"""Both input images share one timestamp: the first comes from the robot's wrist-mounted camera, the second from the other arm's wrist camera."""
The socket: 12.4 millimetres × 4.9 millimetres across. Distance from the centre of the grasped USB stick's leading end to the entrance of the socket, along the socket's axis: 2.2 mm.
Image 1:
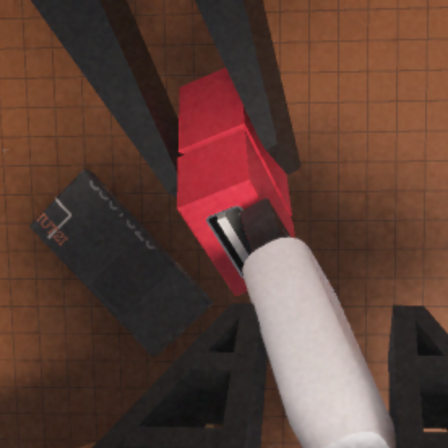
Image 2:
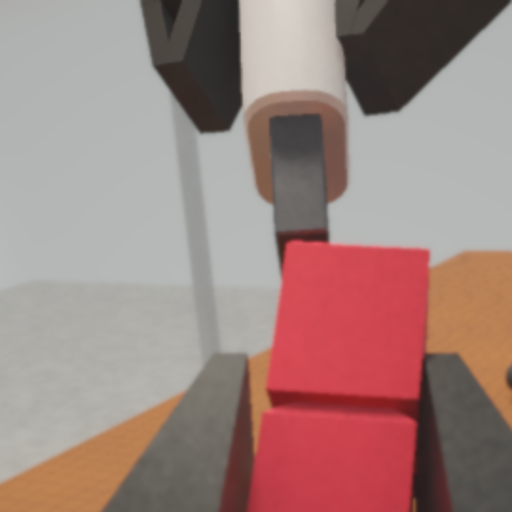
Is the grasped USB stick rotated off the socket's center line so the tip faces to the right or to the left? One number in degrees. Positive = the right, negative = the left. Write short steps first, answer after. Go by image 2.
Tip at (305, 272)
20 mm back along its center line: (295, 89)
If it were straight, that would be at (330, 91)
The difference has a component of 35.3 px to the left
At about 10.65 px/mm, that's 35.3 / 10.65 = 3.3 mm
Its back end leans asin(3.3 / 20) = 9° that way, so its tip points to the right
So: 9

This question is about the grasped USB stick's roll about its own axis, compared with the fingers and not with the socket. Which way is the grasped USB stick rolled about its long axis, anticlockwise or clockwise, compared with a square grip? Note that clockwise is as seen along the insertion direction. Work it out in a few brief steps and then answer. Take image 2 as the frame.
Across its tip, its midline runs from (279, 274) to (331, 270)
Square in the fingers, that would run from (282, 279) to (329, 265)
So it's rolled about 24° anticlockwise
So: Anticlockwise

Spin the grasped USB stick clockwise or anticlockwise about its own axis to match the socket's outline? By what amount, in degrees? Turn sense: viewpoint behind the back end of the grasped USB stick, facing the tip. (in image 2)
Clockwise, 3 degrees

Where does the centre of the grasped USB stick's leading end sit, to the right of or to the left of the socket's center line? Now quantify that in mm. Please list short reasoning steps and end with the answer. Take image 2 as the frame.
Tip at (305, 272), socket at (364, 305)
Gap along the axis ≈ 2.2 mm
Pushed straight in, it lands at (302, 294)
Its miss has a component of 62.0 px to the left
Scale that way ≈ 11.64 px/mm
Offset = 62.0 / 11.64 = 5.3 mm
So: Left, 5.3 mm
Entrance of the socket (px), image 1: (241, 243)
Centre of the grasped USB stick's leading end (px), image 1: (271, 235)
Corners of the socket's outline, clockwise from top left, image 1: (207, 218), (238, 206), (273, 267), (244, 277)
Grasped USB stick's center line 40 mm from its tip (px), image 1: (350, 440)
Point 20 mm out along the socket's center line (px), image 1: (248, 341)
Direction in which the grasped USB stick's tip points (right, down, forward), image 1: [-0.26, -0.69, 0.68]
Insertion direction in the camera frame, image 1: [-0.11, -0.76, 0.64]
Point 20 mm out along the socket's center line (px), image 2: (384, 120)
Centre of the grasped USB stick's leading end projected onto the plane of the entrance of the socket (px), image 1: (270, 225)

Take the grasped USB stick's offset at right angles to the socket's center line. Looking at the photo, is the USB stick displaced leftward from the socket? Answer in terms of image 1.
No

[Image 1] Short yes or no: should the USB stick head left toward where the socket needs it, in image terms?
Yes

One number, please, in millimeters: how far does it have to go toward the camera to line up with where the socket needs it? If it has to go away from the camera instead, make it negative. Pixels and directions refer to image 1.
-3.0 mm
